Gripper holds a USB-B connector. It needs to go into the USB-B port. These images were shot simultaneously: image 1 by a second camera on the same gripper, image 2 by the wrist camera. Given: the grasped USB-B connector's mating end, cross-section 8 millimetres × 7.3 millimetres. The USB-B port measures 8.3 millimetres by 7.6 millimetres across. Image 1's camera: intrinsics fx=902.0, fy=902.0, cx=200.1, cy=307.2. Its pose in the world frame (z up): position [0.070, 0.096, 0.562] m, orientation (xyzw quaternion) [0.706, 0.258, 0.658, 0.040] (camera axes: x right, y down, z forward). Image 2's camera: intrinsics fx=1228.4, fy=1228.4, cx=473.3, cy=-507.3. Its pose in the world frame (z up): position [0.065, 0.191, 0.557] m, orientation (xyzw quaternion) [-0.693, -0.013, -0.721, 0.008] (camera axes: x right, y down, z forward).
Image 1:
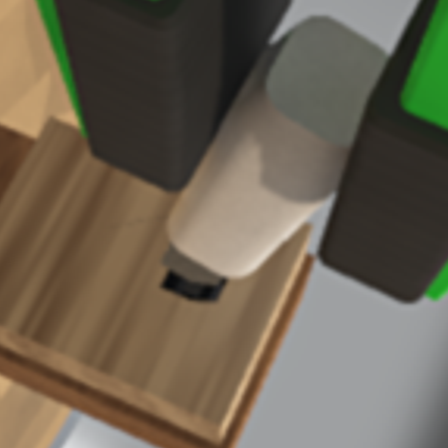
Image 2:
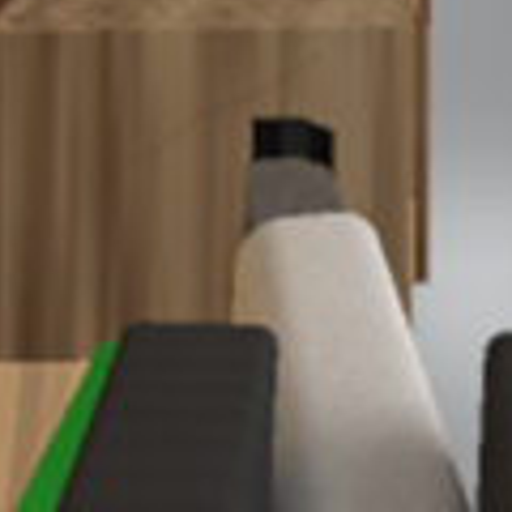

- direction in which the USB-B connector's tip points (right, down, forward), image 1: [-0.21, 0.21, 0.95]
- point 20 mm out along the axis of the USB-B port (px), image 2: (264,302)

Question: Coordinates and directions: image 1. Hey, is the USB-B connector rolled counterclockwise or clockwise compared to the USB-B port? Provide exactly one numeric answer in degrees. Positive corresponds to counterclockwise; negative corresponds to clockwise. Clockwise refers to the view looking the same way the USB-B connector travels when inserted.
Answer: -3

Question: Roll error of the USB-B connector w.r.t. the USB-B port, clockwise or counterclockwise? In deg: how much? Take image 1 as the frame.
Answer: 3 degrees clockwise
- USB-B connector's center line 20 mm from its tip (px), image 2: (320,358)

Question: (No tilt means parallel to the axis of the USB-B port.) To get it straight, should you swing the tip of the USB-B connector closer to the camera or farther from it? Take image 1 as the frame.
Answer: closer
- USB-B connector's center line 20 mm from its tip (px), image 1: (242,196)

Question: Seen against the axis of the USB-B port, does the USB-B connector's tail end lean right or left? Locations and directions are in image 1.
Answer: right

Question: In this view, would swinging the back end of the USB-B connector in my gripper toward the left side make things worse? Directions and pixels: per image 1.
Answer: No
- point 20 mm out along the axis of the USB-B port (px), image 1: (199,206)
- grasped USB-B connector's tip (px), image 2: (285,205)
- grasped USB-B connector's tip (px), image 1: (200,251)
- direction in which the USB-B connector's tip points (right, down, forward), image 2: [-0.27, 0.03, 0.96]
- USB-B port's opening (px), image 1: (199,271)
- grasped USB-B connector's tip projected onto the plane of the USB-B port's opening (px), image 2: (294,163)

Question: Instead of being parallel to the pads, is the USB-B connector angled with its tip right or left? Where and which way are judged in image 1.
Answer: left
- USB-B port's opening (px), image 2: (293,163)
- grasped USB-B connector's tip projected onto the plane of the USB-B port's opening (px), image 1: (200,271)
